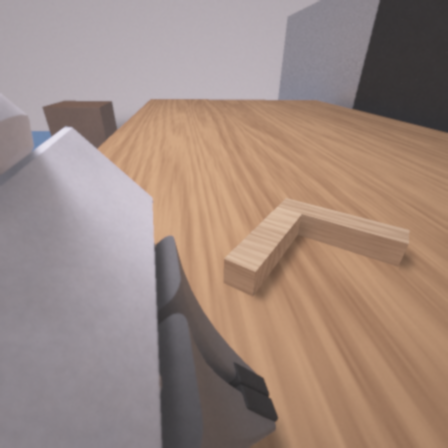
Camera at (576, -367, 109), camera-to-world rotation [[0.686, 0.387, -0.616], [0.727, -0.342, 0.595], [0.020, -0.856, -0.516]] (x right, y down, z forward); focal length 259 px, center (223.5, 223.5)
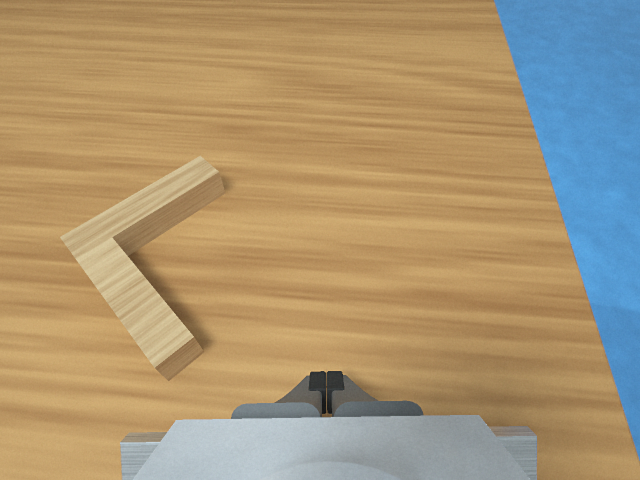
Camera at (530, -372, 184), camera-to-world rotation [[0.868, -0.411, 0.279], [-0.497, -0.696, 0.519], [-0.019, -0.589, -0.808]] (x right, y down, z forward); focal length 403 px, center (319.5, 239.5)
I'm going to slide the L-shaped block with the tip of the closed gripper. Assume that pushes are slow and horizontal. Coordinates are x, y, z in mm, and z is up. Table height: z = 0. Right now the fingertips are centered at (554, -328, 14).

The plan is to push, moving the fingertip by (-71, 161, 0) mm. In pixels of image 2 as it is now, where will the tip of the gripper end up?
(77, 199)

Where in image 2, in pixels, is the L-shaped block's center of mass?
(145, 252)

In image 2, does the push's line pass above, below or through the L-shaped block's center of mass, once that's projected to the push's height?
Through it

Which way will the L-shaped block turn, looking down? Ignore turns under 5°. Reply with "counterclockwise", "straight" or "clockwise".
straight

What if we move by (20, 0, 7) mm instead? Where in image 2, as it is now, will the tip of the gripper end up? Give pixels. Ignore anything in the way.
(367, 352)

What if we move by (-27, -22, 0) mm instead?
(294, 472)

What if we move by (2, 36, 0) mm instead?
(291, 310)
